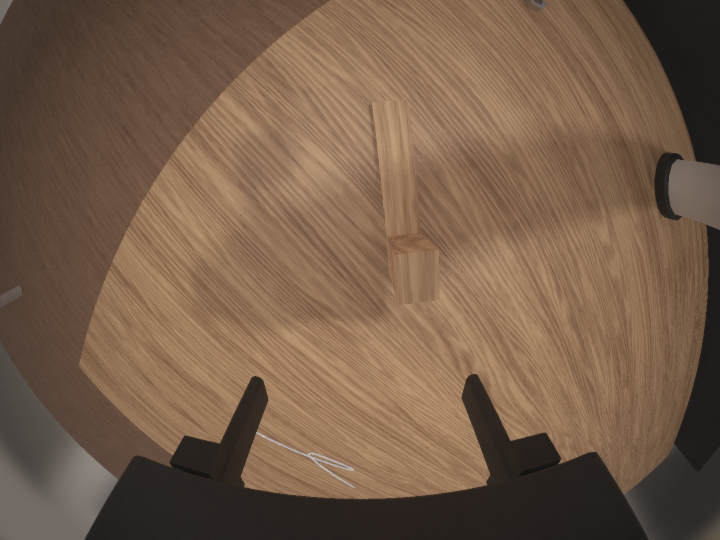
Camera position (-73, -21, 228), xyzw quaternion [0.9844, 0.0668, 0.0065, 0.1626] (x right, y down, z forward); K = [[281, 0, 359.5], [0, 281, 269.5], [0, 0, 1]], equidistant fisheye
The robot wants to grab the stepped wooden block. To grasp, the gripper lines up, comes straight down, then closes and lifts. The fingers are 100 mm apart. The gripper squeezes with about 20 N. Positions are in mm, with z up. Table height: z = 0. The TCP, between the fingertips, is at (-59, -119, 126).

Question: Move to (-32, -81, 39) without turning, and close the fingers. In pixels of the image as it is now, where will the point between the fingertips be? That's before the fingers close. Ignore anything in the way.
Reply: (409, 270)

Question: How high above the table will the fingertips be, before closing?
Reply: 39 mm

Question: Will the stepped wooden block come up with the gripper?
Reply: Yes
